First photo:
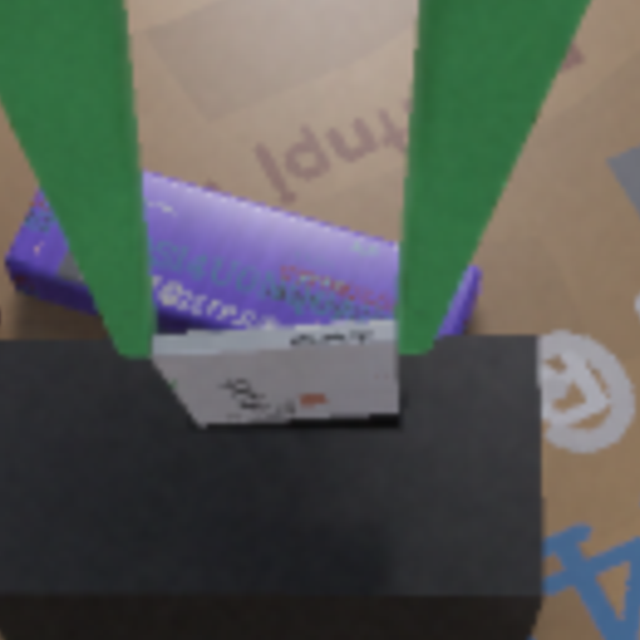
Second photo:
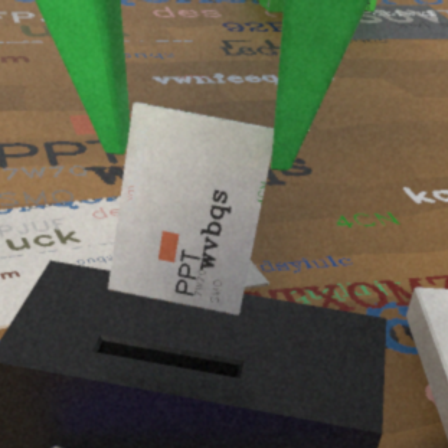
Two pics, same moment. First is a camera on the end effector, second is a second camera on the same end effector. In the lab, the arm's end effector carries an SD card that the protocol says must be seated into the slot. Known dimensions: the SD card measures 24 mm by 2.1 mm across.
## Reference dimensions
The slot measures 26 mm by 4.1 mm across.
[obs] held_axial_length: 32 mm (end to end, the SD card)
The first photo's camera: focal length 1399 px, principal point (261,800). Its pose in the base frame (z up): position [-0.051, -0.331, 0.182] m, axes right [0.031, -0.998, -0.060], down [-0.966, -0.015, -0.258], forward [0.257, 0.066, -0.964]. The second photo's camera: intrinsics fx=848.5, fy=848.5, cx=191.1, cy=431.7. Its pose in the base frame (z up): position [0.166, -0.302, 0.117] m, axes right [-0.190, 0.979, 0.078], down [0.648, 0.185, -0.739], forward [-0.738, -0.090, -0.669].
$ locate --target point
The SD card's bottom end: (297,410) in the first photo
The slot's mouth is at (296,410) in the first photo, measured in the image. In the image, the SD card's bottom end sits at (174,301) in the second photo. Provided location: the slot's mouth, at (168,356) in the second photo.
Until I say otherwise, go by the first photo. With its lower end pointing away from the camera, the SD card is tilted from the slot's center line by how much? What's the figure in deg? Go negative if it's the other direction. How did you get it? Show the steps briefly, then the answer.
Lower end at (297,410)
30 mm back along its center line: (273,343)
If it were straight, that would be at (286,251)
The difference has a component of 81.7 px towards the camera
At about 8.82 px/mm, that's 81.7 / 8.82 = 9.3 mm
Its back end leans asin(9.3 / 30) = 18° that way, so its lower end points away from the camera
Answer: 18
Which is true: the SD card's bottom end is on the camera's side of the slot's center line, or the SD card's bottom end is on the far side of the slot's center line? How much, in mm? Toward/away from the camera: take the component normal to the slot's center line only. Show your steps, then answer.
The first photo: lower end at (297,410), slot at (296,410)
The second photo: lower end at (174,301), slot at (168,356)
Let g be the gap along the axis, d the offset away from the first photo's camera, and s the offset to the right in the first photo
s ≈ 0.2 mm
In the first photo it looks 0.0 mm out along the axis: 0.51 g + 0.86 d = 0.0
In the second photo it looks 9.9 mm out along the axis: 0.8 g - 0.6 d + 0.05 s = 9.9
Solving: g = 8.6 mm, d = -5.1 mm
Answer: 5.1 mm to the camera's side
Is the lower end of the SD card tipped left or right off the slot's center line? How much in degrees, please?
4° right
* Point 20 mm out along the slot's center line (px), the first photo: (289,317)
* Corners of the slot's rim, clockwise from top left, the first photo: (194,396), (399,395), (399,425), (193,425)
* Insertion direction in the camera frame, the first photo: [0.06, 0.26, 0.96]
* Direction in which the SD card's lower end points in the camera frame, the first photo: [0.10, -0.06, 0.99]
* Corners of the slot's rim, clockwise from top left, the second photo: (102,337), (240,362), (236,375), (96,350)
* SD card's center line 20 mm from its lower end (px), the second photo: (192,189)
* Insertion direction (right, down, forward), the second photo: [-0.08, 0.74, 0.67]
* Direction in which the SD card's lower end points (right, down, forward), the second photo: [-0.17, 0.90, 0.41]
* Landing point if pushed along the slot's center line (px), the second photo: (171,339)
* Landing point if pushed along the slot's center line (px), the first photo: (300,446)
